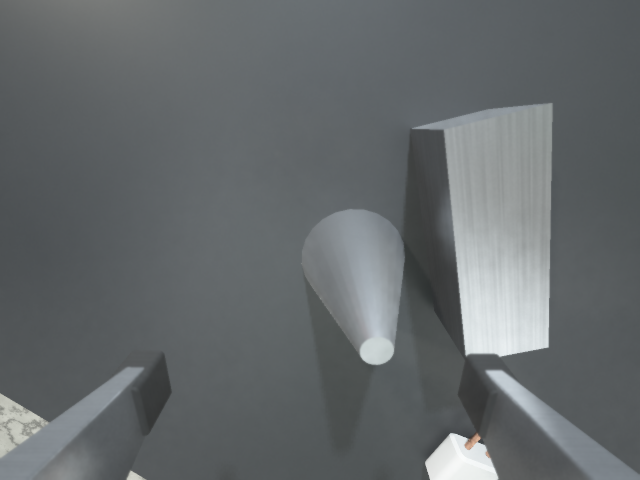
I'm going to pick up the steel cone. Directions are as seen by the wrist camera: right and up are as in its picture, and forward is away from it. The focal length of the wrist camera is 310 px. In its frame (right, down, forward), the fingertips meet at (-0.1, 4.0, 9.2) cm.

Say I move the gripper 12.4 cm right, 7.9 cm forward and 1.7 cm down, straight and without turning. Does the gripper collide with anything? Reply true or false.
true

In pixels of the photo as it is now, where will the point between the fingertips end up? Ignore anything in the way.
(542, 343)
